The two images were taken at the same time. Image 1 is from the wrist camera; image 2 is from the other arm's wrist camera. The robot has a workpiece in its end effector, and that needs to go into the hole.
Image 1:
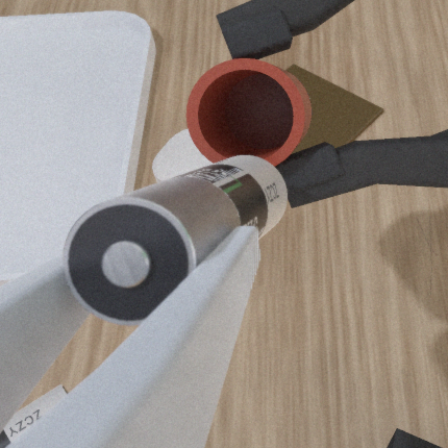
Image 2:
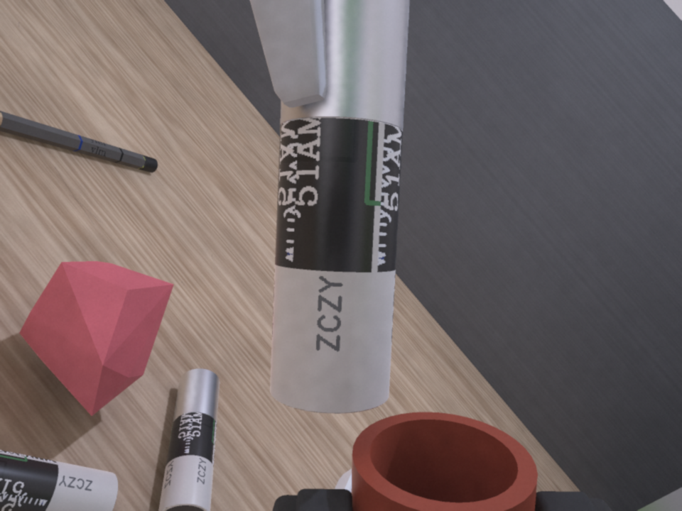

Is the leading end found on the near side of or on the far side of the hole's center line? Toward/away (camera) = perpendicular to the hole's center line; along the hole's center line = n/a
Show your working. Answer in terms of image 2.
Leading end at [329, 393], hole at [441, 455]
Gap along the axis ≈ 6.9 mm
Pushed straight in, it lands at [329, 434]
Its miss has a component of 13.6 px to the far side
Scale that way ≈ 3.58 px/mm
Offset = 13.6 / 3.58 = 3.8 mm
So: Far side
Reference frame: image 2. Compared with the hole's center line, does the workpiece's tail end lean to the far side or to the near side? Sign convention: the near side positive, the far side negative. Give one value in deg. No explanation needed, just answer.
-7
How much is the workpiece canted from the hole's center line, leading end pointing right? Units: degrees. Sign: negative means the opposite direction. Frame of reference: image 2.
-1
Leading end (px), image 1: [246, 195]
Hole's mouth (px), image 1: [246, 116]
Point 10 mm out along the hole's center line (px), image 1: [240, 117]
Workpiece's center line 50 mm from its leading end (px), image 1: [166, 241]
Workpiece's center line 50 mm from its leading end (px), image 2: [344, 63]
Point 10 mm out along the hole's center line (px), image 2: [445, 391]
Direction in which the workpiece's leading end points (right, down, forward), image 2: [-0.05, 1.00, 0.06]
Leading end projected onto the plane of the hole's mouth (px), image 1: [250, 192]
